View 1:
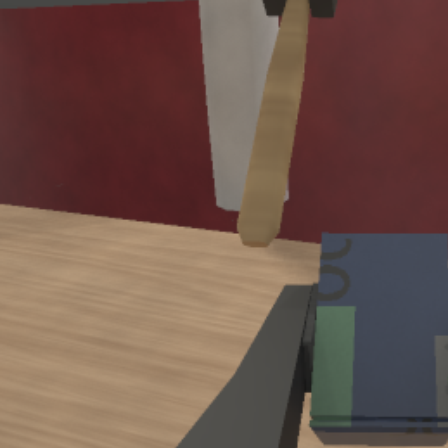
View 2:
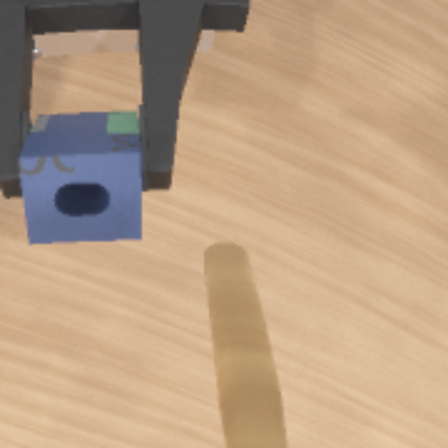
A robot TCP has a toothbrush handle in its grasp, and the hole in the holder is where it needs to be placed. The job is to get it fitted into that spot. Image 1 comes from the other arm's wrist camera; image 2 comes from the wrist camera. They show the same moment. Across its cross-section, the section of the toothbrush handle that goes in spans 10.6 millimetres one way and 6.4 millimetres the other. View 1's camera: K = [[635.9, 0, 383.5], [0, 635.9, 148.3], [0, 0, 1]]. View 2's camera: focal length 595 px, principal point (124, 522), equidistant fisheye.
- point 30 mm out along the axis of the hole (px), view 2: (74, 262)
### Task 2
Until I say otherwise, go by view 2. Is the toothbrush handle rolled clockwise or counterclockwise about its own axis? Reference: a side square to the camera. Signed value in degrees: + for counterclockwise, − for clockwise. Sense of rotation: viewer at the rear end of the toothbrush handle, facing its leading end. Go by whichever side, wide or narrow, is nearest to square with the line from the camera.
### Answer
-14
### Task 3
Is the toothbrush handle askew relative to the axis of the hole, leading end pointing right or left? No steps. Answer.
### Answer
right
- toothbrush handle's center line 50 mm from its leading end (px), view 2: (249, 393)
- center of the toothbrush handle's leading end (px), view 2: (224, 249)
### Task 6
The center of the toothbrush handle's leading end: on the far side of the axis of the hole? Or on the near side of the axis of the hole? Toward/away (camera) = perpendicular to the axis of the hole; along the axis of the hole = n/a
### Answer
far side
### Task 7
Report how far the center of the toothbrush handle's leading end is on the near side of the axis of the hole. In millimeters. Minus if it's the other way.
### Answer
-14
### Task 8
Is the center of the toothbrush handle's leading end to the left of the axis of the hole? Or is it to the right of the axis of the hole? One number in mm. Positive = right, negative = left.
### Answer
31
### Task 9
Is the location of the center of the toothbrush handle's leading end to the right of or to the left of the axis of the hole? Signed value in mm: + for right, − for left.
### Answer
31
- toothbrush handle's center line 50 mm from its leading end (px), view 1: (284, 81)
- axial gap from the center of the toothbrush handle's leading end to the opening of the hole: 6 mm
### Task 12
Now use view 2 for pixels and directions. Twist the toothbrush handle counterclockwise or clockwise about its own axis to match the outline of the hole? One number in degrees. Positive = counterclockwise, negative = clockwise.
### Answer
0
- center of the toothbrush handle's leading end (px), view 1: (255, 244)
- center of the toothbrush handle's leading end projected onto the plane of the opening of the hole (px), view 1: (252, 268)
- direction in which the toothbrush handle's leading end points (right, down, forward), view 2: [0.04, -0.81, 0.58]
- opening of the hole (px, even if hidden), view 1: (385, 253)
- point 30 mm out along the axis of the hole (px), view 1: (386, 140)
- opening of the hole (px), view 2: (82, 199)
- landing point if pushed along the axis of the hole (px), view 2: (220, 237)
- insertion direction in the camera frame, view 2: [-0.01, -0.81, 0.58]
